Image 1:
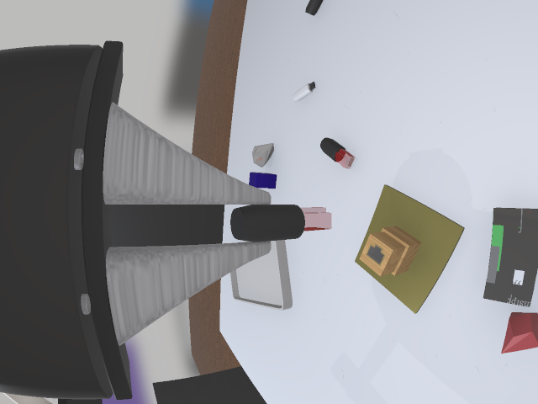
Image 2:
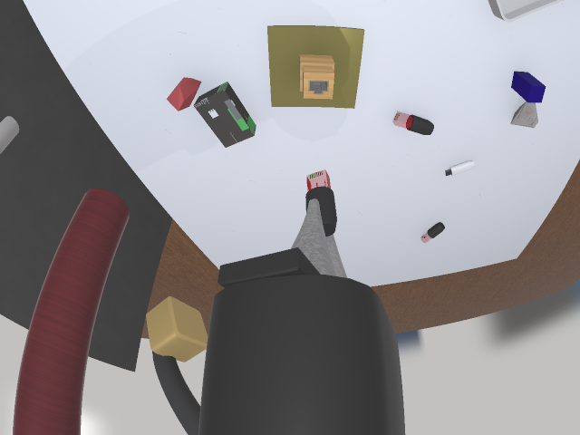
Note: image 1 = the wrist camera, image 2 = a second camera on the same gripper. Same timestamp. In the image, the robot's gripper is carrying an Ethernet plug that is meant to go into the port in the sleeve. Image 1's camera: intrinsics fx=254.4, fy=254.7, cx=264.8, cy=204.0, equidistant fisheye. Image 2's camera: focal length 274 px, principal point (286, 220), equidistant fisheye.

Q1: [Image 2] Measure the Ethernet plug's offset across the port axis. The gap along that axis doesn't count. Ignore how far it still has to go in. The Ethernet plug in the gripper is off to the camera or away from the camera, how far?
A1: Away from the camera, 28.2 mm.
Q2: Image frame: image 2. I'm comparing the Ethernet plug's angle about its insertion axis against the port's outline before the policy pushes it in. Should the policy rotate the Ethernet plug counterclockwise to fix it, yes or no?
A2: No.
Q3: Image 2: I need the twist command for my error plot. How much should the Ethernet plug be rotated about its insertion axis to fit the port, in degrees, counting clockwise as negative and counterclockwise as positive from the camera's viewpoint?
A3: -25°
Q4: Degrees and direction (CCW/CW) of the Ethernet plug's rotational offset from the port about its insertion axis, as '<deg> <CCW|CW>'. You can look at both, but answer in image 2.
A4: 25 CCW
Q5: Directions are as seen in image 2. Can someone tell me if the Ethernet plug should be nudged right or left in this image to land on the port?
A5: It should be nudged right.
